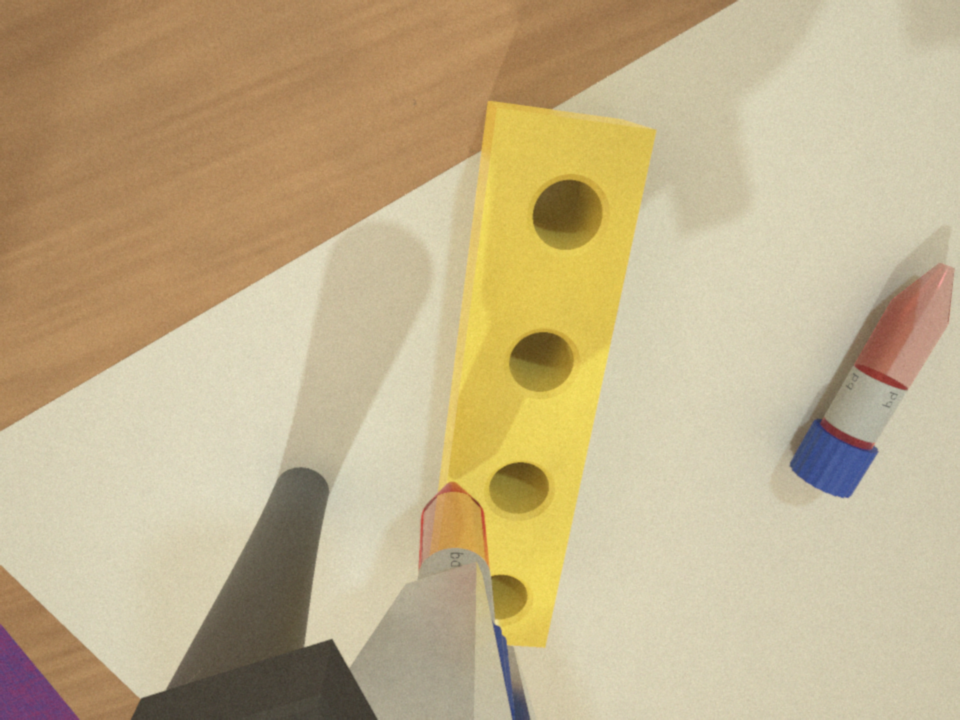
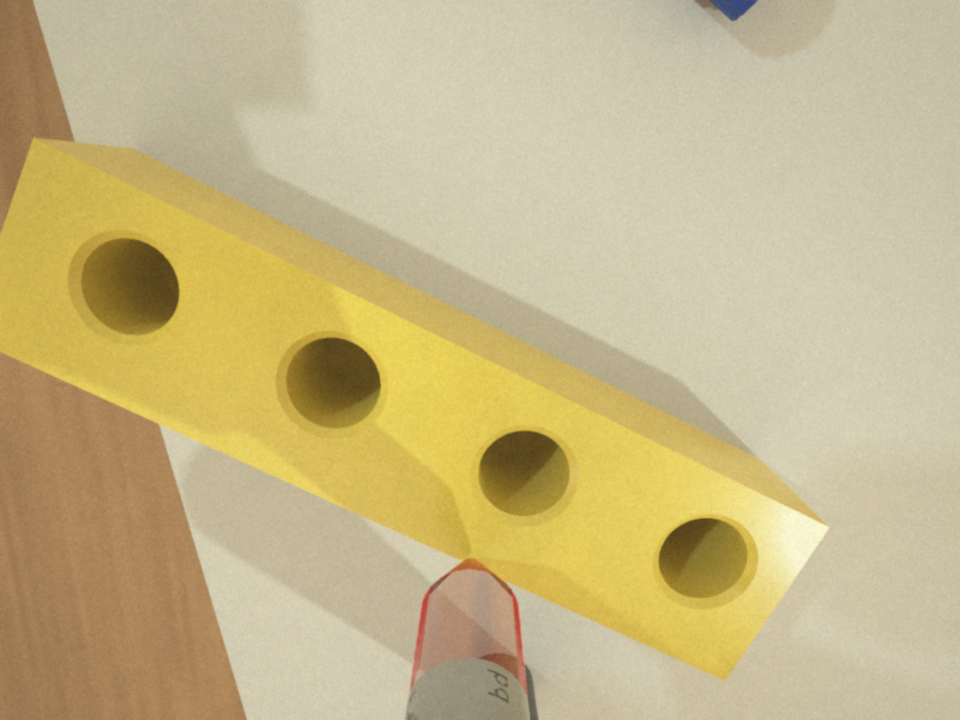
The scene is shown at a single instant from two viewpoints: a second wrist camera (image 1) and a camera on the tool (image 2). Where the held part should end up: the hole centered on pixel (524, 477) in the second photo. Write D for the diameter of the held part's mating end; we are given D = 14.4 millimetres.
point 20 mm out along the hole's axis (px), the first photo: (528, 541)
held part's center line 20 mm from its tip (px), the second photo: (469, 644)
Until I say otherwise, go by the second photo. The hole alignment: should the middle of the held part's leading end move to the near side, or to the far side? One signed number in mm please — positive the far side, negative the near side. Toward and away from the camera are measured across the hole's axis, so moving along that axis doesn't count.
-14.1
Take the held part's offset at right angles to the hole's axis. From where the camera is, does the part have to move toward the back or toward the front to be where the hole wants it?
front
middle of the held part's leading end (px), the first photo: (452, 487)
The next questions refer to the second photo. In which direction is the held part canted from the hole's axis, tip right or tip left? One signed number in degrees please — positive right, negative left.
0
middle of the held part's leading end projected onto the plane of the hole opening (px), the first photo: (452, 481)
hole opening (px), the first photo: (519, 491)
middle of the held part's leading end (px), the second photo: (471, 567)
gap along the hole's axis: 3.0 mm
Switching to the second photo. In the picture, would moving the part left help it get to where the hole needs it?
No
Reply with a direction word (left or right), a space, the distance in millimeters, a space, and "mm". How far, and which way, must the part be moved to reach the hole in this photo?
right 9.5 mm
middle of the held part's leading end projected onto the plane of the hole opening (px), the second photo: (471, 558)
